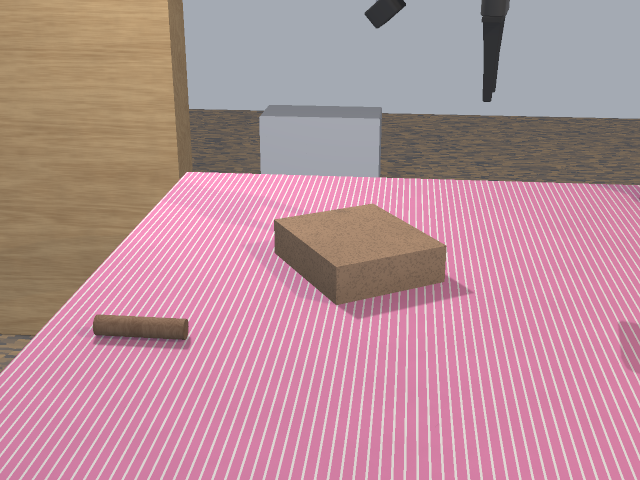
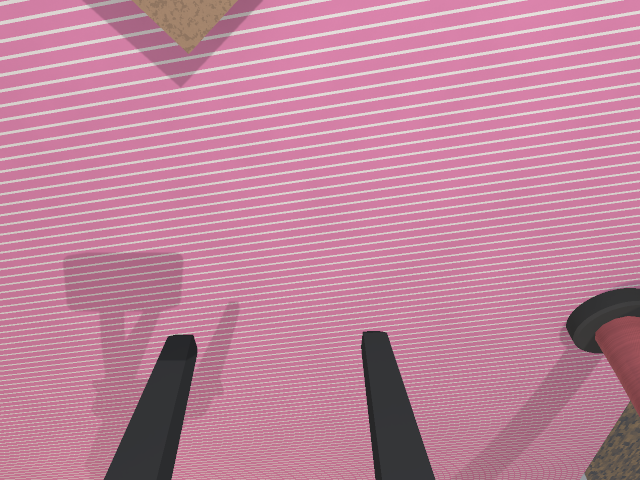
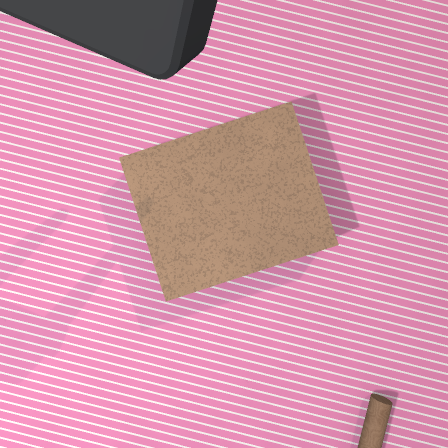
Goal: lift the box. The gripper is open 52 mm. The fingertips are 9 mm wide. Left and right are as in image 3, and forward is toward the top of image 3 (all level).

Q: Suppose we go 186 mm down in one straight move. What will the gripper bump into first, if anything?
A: Nothing
